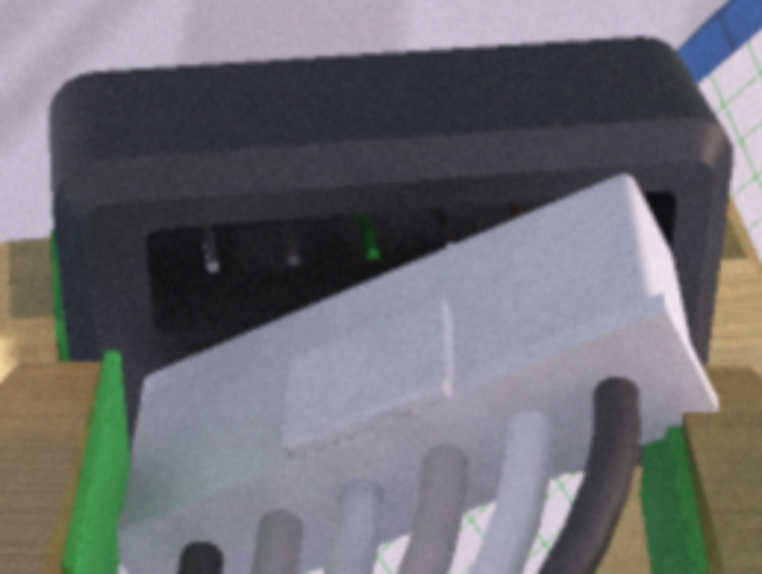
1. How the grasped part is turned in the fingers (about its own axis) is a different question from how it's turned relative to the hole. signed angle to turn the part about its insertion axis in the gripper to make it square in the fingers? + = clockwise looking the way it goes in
+27.3°
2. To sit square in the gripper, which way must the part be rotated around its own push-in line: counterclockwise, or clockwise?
It must be rotated clockwise, by 27.3 degrees.
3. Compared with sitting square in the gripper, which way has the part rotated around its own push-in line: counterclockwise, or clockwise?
It has rotated counterclockwise, by 27.3 degrees.
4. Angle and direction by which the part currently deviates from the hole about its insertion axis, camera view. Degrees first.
27.3° counterclockwise
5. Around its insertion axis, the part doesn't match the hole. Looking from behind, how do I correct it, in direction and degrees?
Clockwise by 27.3°
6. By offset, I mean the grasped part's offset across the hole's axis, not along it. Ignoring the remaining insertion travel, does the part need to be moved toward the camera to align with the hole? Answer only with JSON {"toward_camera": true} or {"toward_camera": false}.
{"toward_camera": true}
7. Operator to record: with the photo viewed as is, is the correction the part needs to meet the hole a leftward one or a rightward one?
Rightward
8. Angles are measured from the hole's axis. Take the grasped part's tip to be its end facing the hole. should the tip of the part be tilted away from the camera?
no
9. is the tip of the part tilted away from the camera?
yes
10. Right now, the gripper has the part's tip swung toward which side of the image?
Right
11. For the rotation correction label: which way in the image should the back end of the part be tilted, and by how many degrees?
Right, 9.0°
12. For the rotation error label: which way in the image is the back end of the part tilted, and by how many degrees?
Left, 9.0°
